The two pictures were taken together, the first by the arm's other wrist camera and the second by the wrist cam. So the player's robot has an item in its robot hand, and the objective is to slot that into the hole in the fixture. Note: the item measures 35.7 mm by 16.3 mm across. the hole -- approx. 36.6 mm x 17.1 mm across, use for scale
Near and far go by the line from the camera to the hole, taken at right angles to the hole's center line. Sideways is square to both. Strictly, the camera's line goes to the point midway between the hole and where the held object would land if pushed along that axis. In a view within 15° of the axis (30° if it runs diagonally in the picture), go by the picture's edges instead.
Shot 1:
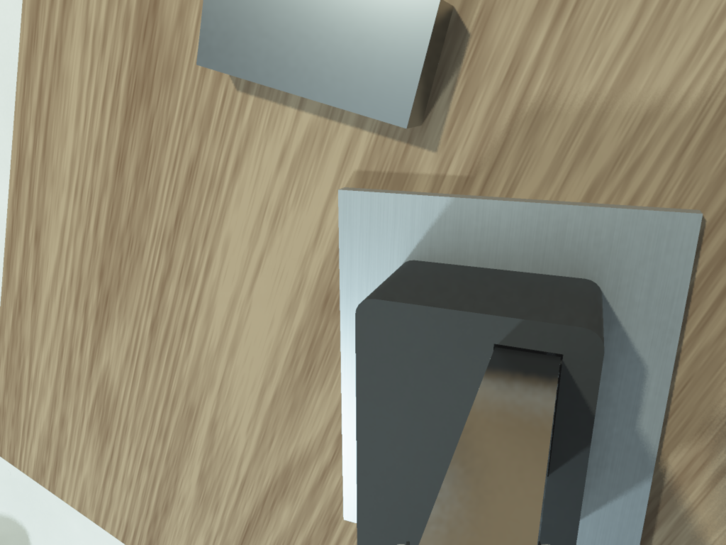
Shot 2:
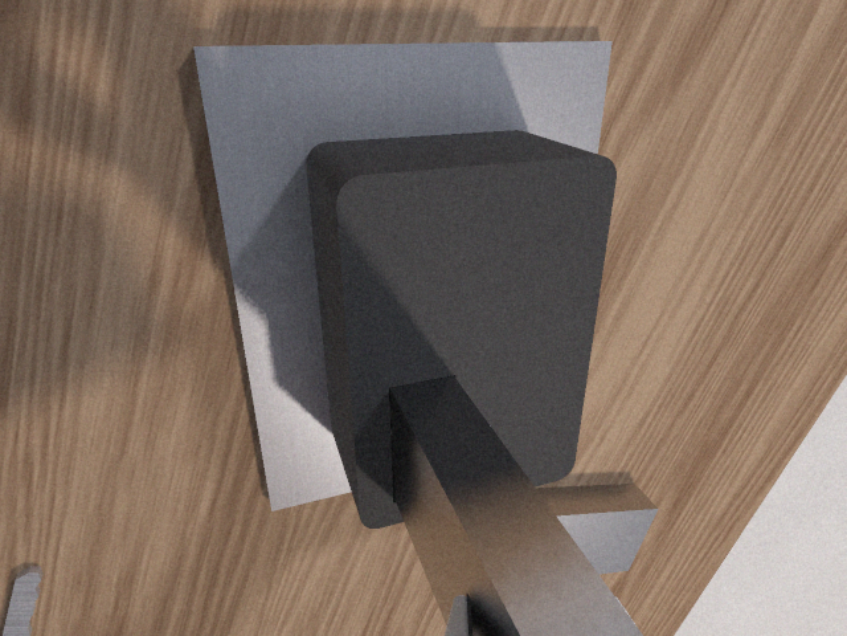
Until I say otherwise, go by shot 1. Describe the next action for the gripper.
It's lined up and straight, so push it straight in.
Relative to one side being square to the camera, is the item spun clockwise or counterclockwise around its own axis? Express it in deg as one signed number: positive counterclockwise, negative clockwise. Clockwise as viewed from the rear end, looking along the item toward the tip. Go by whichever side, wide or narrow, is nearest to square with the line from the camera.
6
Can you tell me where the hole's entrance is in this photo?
(521, 411)
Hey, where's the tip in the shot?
(521, 413)
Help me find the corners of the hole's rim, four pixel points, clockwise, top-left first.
(493, 343), (563, 354), (548, 477), (484, 462)
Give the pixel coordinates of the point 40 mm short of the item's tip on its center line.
(498, 515)
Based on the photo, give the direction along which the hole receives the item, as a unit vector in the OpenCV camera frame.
[0.37, -0.29, 0.88]
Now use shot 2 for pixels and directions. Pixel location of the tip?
(423, 440)
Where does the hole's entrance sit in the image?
(423, 441)
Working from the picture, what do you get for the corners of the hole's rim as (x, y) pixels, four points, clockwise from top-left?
(388, 387), (455, 374), (453, 487), (393, 503)
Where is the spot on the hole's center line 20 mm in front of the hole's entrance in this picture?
(452, 494)
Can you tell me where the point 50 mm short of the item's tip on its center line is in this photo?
(513, 606)
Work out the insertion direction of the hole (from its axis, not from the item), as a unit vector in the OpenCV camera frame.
[-0.33, -0.42, 0.84]
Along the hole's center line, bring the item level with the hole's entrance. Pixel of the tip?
(423, 440)
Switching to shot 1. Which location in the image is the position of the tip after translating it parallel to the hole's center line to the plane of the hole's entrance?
(521, 412)
